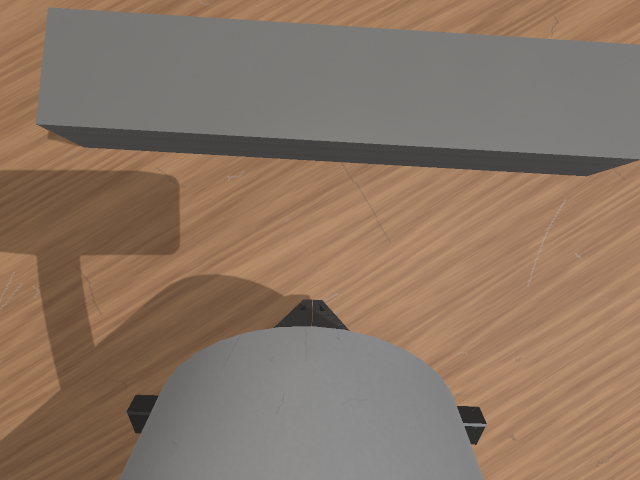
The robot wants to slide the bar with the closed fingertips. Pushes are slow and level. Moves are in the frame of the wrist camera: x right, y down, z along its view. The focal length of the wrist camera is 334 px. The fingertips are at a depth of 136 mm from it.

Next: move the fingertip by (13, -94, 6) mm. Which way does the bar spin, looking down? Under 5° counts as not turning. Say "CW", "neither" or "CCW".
neither

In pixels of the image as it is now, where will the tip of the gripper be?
(344, 88)

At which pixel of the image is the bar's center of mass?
(342, 99)

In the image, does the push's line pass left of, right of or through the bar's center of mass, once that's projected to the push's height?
Through it
